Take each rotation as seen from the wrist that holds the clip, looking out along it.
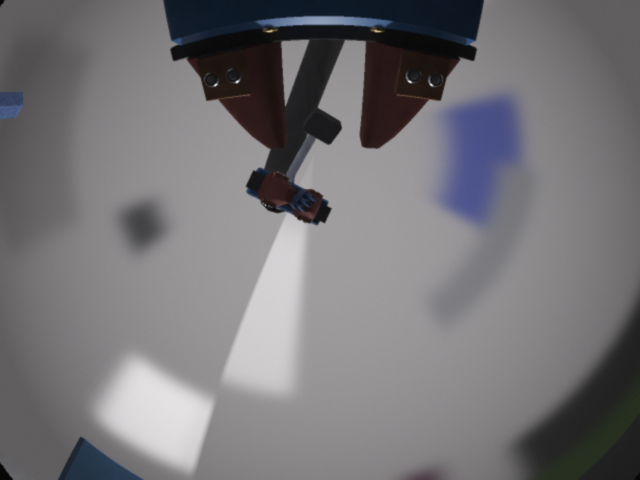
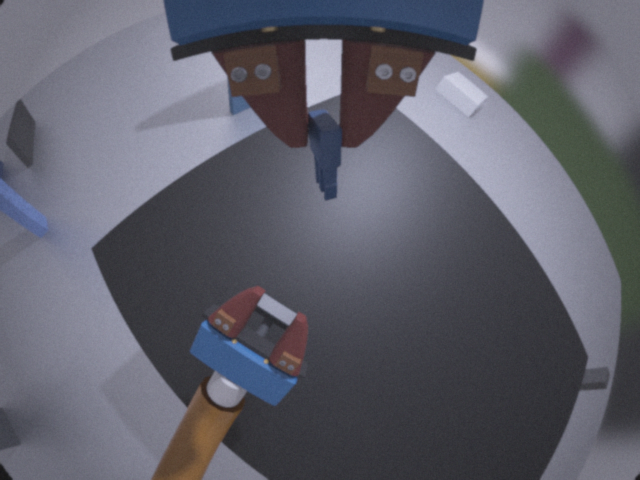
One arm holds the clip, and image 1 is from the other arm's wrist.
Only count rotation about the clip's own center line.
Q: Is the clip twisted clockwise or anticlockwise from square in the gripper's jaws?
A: anticlockwise
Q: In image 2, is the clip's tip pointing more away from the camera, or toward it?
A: away
